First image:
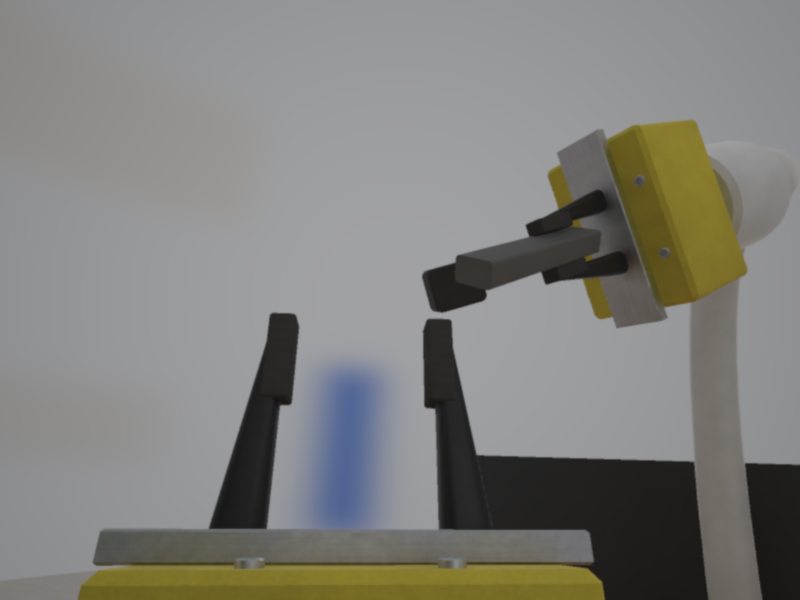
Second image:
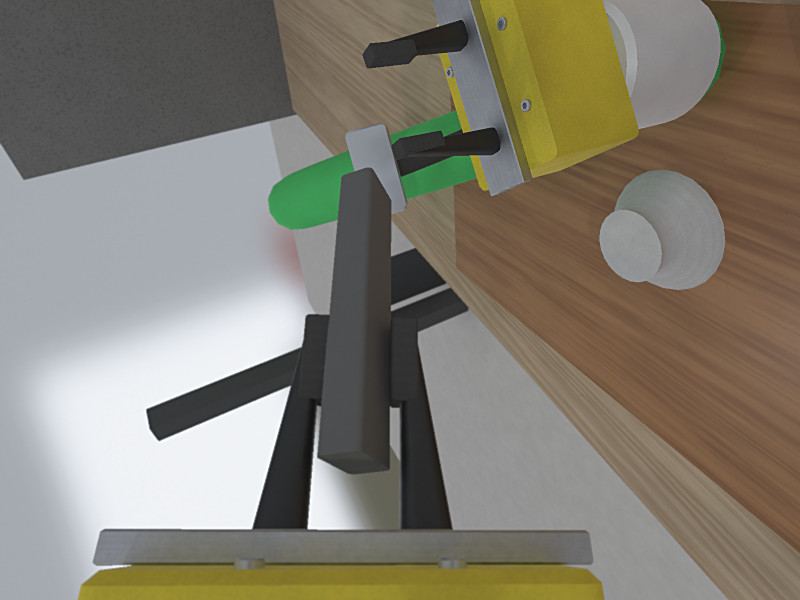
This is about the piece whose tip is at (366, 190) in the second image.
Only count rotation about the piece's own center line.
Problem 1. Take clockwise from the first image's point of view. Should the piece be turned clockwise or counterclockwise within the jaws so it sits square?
Counterclockwise
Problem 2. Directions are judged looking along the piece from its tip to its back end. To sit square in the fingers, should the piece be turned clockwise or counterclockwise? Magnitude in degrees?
26.8° counterclockwise
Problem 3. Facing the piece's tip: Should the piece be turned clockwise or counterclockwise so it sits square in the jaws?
Counterclockwise
